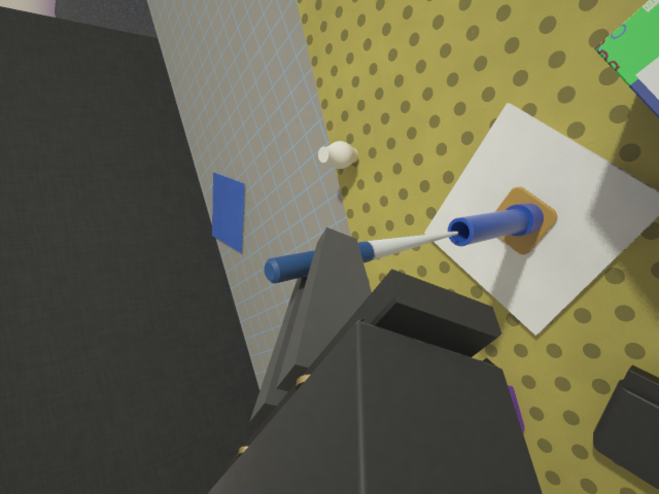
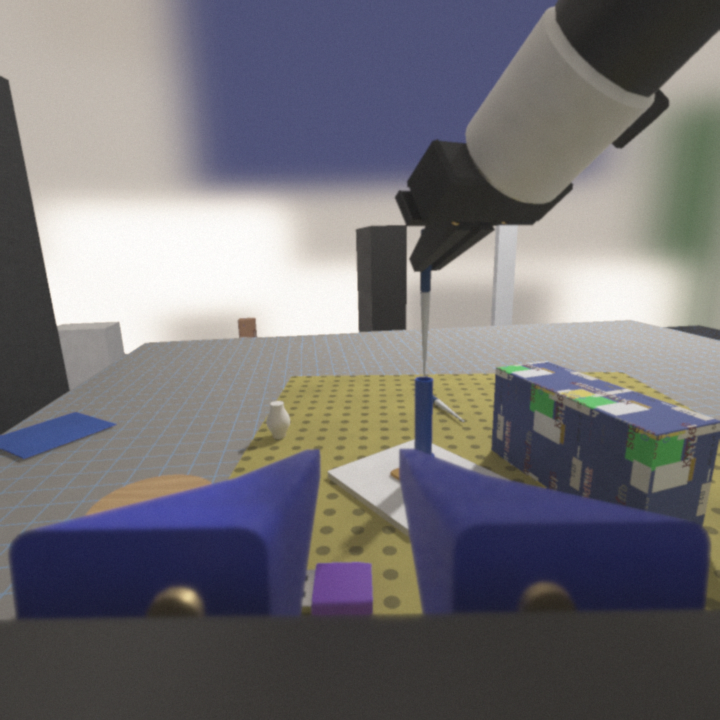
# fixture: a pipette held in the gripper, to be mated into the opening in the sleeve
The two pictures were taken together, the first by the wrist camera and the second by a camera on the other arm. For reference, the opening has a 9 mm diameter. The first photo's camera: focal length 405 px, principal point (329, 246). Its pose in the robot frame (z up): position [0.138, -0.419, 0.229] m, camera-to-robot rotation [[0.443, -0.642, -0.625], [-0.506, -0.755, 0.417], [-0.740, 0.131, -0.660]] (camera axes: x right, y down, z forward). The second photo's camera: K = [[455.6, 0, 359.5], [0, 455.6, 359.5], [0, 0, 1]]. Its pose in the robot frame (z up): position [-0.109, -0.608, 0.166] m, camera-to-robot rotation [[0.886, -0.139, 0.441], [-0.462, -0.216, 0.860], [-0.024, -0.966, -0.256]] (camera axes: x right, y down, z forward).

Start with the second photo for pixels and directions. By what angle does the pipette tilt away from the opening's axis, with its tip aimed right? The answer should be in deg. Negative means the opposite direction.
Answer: -0.1
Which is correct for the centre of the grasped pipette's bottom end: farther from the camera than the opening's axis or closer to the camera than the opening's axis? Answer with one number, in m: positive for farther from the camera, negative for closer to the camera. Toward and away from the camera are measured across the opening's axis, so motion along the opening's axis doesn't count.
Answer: -0.0001
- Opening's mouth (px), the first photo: (459, 232)
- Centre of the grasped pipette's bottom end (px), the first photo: (456, 232)
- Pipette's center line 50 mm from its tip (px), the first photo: (377, 249)
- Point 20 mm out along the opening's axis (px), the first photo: (432, 237)
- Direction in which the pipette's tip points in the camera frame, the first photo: [0.74, -0.13, 0.66]
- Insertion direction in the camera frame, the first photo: [0.74, -0.13, 0.66]
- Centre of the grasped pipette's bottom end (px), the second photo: (424, 375)
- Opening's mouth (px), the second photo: (424, 378)
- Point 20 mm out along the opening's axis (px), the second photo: (424, 349)
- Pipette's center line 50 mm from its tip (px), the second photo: (425, 299)
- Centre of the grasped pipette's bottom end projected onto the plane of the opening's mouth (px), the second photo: (424, 378)
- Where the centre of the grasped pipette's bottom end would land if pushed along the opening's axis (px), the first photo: (460, 232)
